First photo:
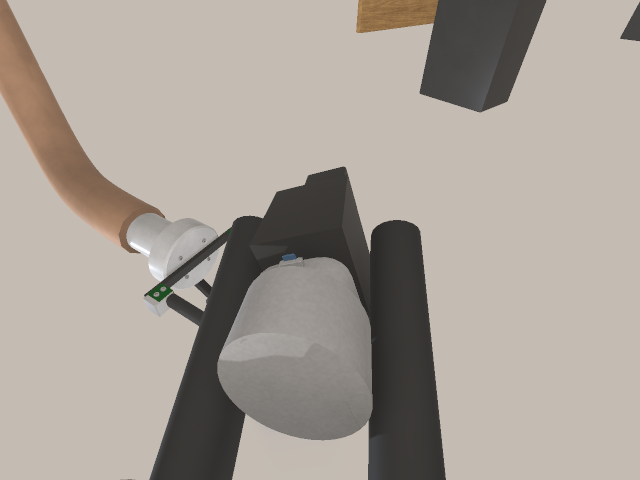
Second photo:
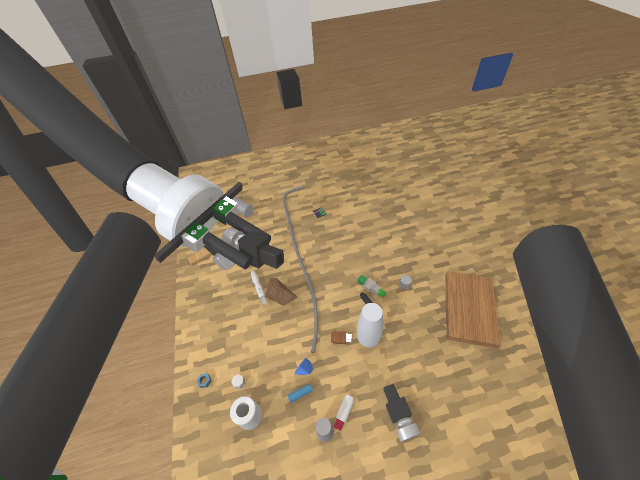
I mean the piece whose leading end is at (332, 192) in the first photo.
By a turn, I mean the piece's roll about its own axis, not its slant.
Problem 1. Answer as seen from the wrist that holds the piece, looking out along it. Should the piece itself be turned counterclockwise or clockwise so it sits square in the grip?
clockwise

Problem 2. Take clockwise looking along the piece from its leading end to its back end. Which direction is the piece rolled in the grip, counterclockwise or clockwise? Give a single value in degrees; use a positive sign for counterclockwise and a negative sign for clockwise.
-15

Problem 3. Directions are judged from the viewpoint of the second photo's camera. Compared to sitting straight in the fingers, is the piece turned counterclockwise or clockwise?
clockwise

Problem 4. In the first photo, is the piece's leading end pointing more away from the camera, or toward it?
away
